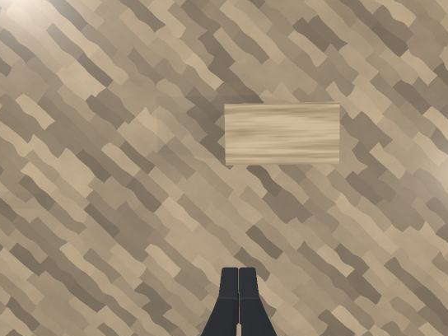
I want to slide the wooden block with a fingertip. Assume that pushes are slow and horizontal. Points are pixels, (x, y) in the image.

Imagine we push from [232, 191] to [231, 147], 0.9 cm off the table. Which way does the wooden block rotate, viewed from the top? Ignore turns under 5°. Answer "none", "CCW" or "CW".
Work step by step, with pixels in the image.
In the image, it goes mostly up.
The center of mass is at [277, 134].
The push's line passes left of the center of mass.
Pushing up, left of the center of mass, turns it clockwise.
Answer: CW
